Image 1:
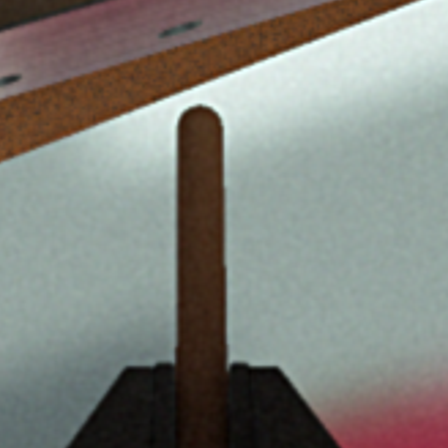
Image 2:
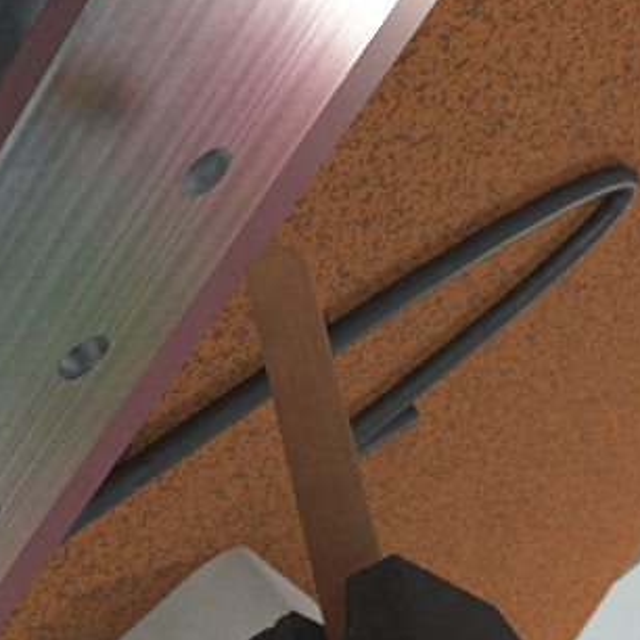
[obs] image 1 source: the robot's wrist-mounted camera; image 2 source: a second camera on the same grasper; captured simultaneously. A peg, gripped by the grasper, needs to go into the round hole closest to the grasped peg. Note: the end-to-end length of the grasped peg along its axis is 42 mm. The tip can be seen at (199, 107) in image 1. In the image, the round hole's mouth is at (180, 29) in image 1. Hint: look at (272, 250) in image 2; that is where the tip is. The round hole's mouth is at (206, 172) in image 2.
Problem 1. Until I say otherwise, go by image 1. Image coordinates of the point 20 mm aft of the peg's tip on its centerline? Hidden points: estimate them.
(200, 273)
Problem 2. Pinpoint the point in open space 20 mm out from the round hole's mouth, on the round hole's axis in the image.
(232, 195)
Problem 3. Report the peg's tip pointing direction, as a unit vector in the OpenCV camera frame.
[0.00, -0.90, 0.45]
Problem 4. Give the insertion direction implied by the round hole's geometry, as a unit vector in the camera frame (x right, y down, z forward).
[-0.30, -0.95, 0.08]
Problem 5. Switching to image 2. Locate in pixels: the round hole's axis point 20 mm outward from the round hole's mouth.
(360, 333)
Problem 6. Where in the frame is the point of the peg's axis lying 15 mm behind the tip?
(310, 408)
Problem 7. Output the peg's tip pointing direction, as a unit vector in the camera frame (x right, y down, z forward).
[-0.22, -0.83, 0.52]
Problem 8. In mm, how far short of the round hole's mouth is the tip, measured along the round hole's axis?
9.3 mm
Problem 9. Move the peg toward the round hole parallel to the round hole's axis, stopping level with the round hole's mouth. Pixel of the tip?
(203, 177)
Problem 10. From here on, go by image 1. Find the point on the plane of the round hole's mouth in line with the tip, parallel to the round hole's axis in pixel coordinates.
(175, 30)
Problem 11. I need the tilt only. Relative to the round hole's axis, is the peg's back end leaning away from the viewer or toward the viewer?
toward
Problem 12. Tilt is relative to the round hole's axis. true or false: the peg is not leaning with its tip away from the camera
false
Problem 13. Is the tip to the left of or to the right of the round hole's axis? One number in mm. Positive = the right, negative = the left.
-0.5
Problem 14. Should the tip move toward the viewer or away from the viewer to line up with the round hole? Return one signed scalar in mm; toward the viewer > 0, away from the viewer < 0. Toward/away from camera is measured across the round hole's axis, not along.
0.0
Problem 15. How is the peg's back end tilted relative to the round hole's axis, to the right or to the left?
left
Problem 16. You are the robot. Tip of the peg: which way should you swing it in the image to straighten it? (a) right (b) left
b
